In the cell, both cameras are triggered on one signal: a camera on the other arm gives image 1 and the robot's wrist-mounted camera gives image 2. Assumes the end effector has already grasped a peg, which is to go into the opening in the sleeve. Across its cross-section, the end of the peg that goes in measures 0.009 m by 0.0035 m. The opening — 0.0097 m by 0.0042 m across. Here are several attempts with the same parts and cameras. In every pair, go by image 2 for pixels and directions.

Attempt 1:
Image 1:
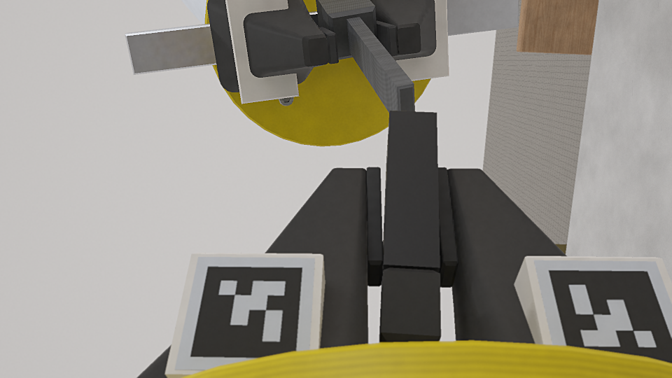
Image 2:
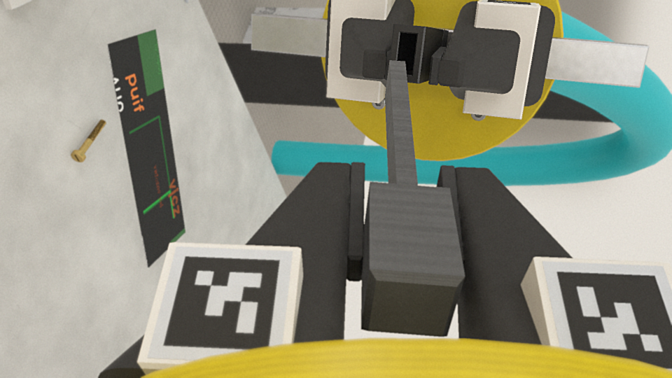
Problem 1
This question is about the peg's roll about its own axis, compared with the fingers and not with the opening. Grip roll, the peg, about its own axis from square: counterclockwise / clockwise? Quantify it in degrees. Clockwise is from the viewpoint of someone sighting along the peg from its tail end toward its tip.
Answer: clockwise, 3.2 degrees
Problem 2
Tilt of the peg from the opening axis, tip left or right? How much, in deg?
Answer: left, 14.0 degrees
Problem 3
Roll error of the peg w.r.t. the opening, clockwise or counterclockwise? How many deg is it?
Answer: clockwise, 3.2 degrees
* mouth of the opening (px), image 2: (406, 53)

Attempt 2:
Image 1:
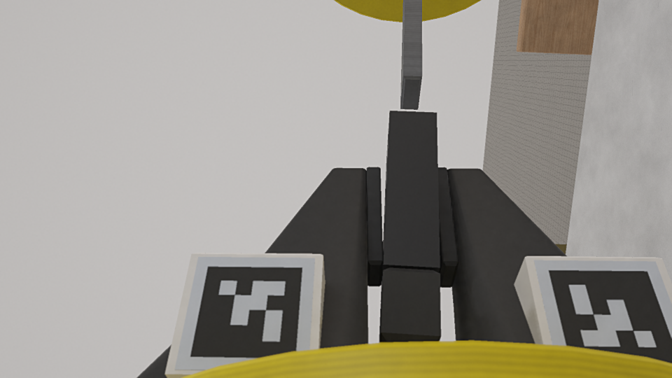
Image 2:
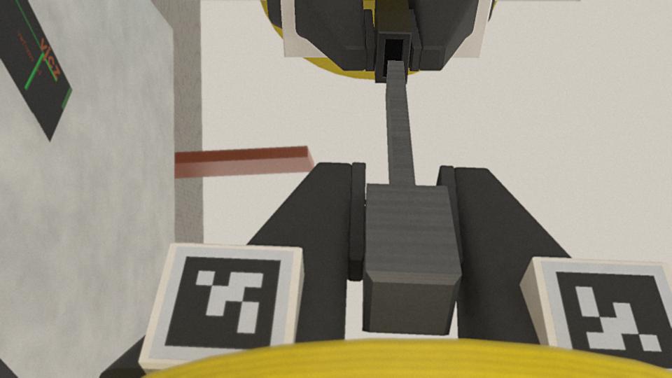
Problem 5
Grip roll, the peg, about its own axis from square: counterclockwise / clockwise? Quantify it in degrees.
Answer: 0.0 degrees
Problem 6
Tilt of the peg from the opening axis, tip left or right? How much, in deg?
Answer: 0.0 degrees
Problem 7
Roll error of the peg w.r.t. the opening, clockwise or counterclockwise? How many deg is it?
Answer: 0.0 degrees
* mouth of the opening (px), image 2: (392, 59)

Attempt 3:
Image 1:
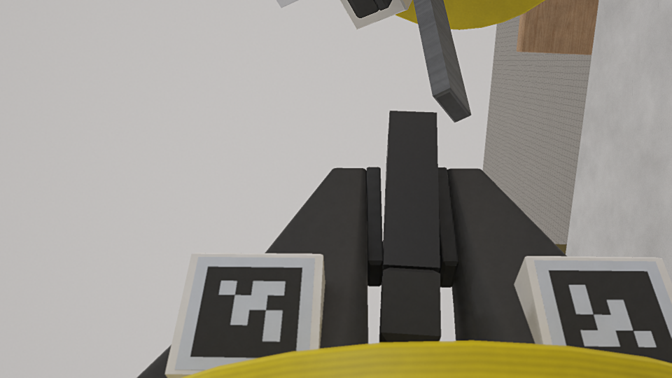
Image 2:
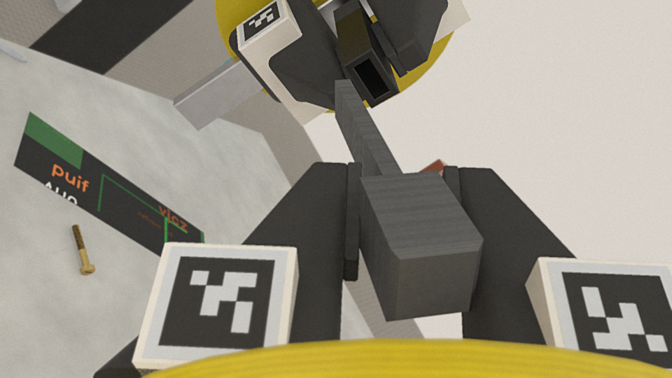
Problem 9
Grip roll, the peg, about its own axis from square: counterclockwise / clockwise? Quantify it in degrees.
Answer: counterclockwise, 0.8 degrees
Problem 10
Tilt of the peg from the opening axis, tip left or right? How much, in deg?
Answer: left, 7.5 degrees
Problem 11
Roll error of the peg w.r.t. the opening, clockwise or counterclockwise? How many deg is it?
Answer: clockwise, 32.6 degrees
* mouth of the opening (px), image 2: (371, 79)
